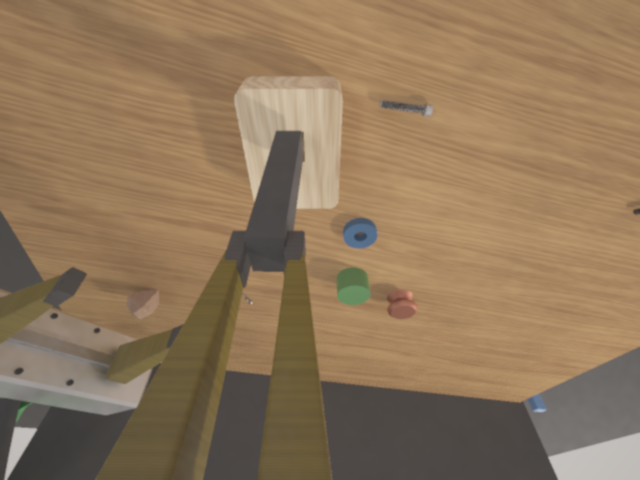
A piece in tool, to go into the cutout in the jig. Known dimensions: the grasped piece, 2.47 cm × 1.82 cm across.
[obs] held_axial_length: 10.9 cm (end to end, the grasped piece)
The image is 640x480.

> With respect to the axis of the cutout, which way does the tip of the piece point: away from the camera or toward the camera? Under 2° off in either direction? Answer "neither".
neither
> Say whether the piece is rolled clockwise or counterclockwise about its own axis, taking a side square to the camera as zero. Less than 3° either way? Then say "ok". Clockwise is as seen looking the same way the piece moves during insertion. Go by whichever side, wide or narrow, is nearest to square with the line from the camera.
Counterclockwise
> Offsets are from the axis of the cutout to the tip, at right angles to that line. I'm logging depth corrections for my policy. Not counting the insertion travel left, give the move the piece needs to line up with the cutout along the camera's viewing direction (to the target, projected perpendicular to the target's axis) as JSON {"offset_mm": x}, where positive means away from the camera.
{"offset_mm": 4.0}
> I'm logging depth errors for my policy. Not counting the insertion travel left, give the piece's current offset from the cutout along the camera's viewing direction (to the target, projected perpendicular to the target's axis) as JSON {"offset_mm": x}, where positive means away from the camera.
{"offset_mm": -4.0}
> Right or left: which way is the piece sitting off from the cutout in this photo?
left
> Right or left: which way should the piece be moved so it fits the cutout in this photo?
right
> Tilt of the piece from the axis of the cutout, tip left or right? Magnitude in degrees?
Right, 1.0°
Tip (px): (289, 146)
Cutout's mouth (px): (292, 147)
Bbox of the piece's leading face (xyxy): [275, 130, 302, 161]
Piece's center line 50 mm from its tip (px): (281, 185)
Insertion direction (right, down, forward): [0.01, -0.69, 0.72]
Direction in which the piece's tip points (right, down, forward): [0.03, -0.71, 0.71]
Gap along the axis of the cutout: 7.7 mm
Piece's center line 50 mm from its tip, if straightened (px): (283, 184)
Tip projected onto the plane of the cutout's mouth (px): (290, 142)
